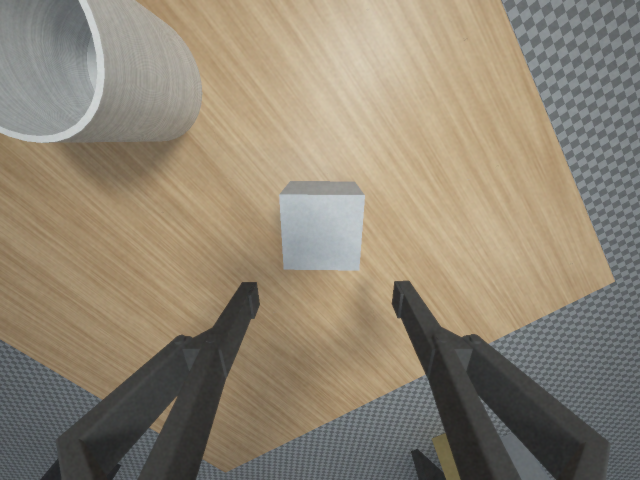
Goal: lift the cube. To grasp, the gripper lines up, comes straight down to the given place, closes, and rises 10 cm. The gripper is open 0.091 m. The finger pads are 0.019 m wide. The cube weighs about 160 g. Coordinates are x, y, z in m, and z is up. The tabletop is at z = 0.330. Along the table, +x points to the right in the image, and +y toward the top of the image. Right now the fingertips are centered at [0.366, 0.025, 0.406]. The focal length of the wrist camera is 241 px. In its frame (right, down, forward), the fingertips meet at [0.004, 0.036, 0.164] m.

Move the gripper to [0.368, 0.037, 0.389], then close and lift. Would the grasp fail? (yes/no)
yes

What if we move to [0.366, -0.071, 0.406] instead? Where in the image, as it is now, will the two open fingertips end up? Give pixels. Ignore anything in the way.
[269, 389] and [379, 390]

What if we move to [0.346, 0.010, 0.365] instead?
[249, 280] and [355, 279]

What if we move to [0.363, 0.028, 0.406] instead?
[254, 290] and [389, 289]

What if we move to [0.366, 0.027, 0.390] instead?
[263, 278] and [387, 278]

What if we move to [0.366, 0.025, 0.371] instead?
[269, 268] and [381, 267]

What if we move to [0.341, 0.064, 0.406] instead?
[213, 241] and [360, 239]

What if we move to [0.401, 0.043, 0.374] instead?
[311, 250] and [429, 249]

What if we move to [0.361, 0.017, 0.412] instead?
[251, 308] and [386, 307]
